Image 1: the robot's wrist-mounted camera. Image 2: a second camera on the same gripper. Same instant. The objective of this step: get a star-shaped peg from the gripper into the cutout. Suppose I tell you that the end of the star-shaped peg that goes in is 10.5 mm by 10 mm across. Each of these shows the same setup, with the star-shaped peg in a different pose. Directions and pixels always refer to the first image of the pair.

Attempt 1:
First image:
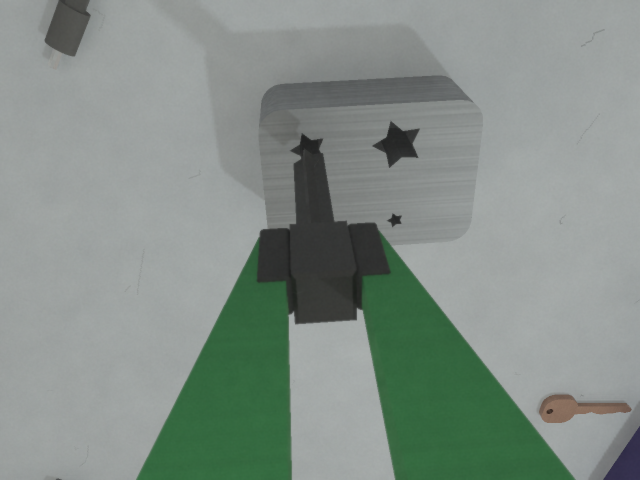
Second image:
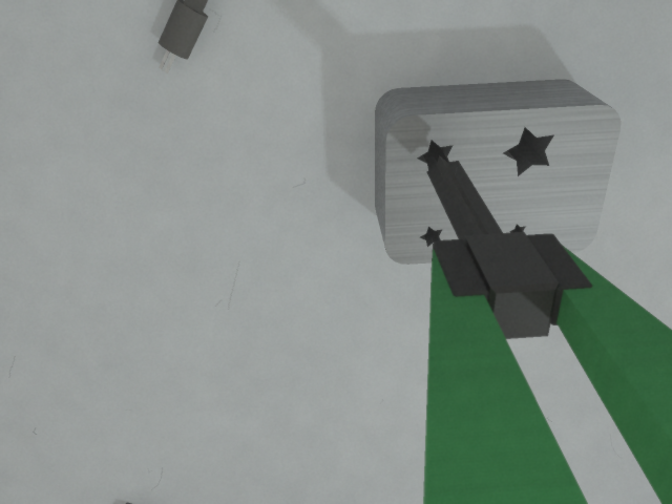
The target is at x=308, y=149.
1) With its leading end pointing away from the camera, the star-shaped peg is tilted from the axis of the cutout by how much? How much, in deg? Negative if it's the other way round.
0
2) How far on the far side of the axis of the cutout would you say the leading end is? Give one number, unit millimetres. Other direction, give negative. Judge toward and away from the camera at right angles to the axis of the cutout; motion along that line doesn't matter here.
0.0
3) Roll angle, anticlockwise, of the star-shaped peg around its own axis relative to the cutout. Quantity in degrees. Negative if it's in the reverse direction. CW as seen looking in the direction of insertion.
0
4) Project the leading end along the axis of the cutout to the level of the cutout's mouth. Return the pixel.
x=308, y=149
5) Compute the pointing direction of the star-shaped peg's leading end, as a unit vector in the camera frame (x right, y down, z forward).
[-0.06, -0.52, 0.85]

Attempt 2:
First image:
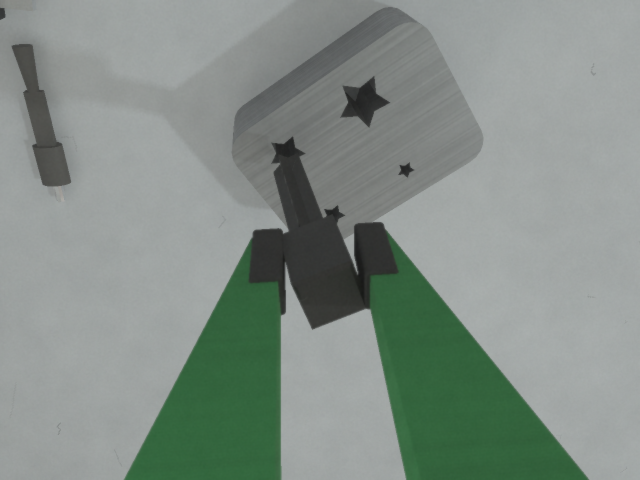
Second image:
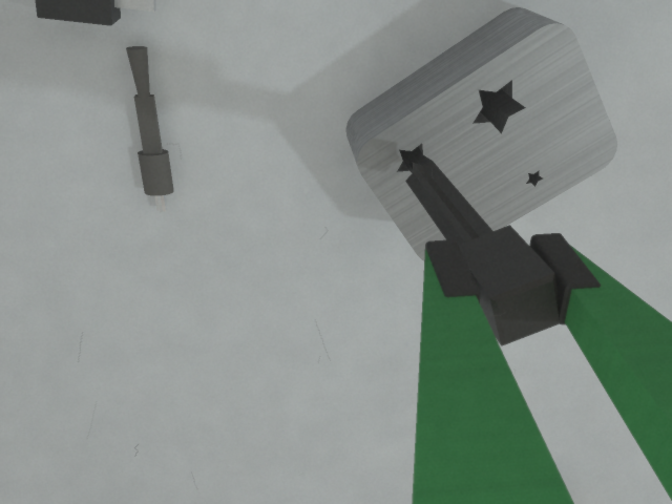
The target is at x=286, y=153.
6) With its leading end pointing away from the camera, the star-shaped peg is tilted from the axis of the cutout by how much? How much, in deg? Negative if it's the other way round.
0
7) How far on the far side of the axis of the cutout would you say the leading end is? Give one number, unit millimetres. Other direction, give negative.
0.1
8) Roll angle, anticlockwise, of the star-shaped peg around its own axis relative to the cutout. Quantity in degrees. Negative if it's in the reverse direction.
-14
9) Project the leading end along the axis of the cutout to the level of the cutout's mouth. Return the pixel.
x=286, y=153
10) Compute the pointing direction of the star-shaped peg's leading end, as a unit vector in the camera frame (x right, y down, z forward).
[-0.18, -0.50, 0.85]

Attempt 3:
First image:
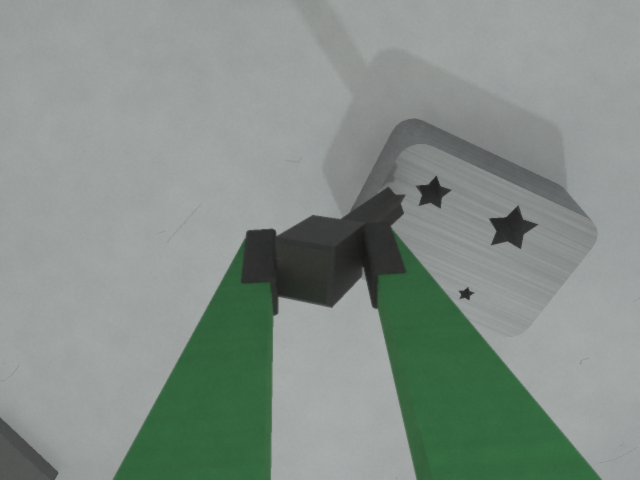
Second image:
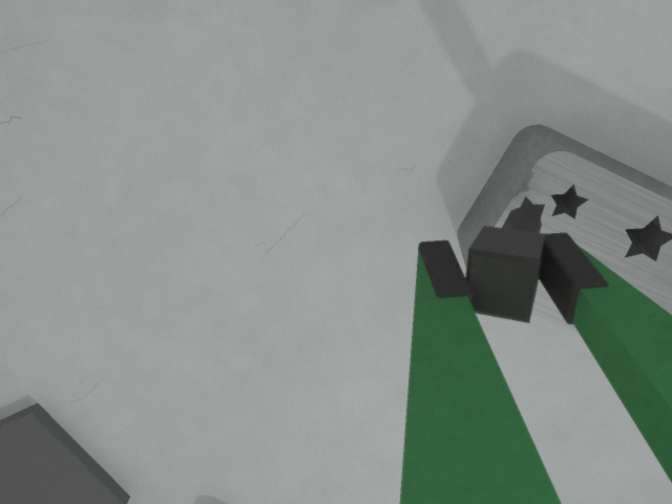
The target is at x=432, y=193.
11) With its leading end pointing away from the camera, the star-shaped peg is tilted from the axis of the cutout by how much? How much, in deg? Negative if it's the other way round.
15
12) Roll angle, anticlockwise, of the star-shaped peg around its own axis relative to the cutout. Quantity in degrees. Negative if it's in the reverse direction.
24
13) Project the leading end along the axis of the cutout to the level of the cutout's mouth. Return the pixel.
x=390, y=193
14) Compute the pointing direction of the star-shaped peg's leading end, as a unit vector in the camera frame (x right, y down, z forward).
[0.38, -0.27, 0.89]

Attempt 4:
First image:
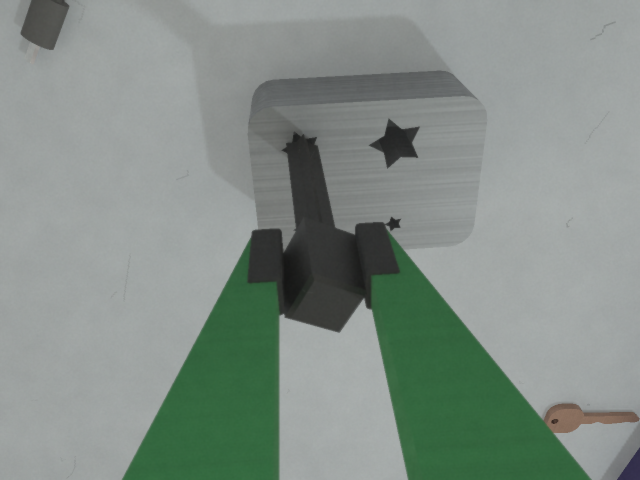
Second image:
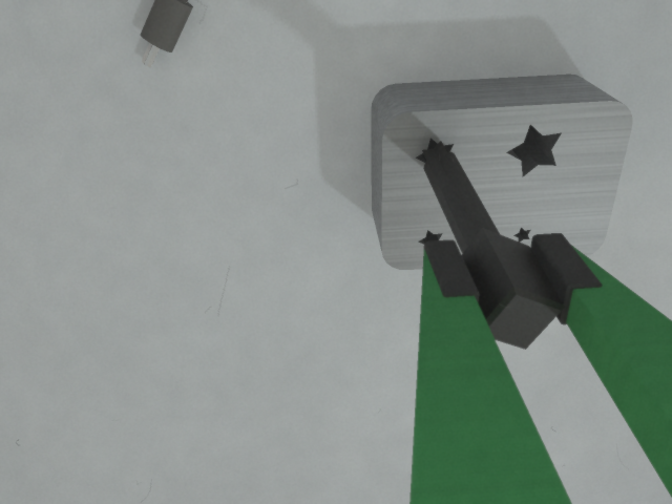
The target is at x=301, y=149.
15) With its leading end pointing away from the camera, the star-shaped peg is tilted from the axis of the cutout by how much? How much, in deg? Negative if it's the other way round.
-6
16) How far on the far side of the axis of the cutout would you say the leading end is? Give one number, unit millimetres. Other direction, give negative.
-0.4
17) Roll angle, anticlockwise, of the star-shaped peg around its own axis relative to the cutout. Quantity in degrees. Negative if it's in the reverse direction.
-28
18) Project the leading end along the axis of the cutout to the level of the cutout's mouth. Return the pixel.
x=301, y=148
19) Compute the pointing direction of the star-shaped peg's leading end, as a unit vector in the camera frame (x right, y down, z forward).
[-0.10, -0.60, 0.79]
